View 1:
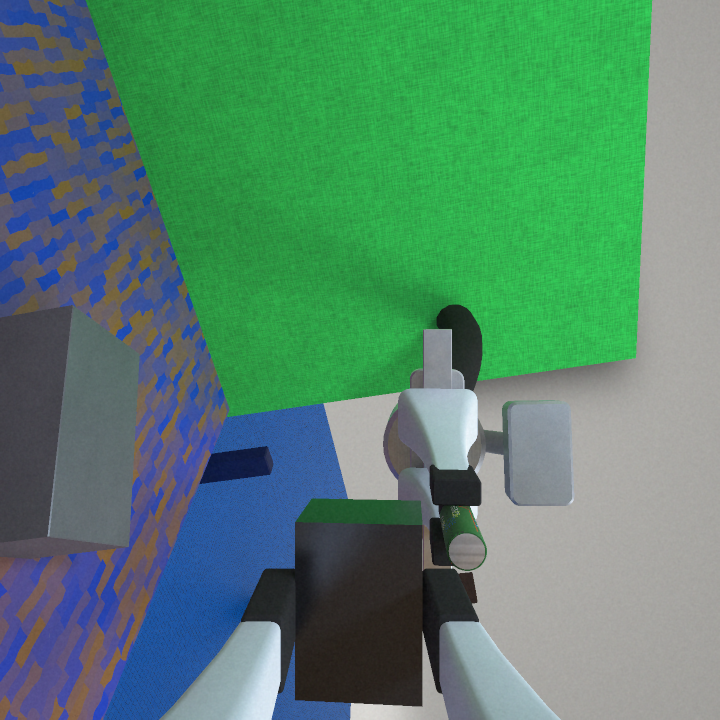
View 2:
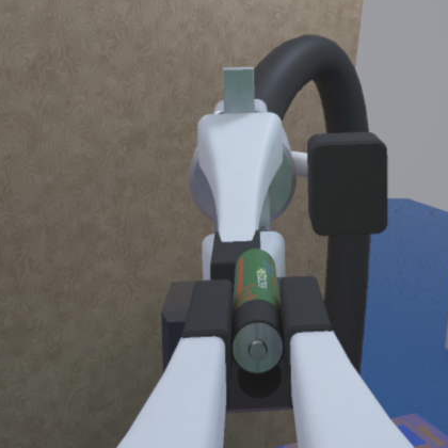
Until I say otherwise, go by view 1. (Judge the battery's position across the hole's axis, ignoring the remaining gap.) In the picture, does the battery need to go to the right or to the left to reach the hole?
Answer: It needs to go to the left.

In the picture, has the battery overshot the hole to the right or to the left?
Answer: It has overshot to the right.

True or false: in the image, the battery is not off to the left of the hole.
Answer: True
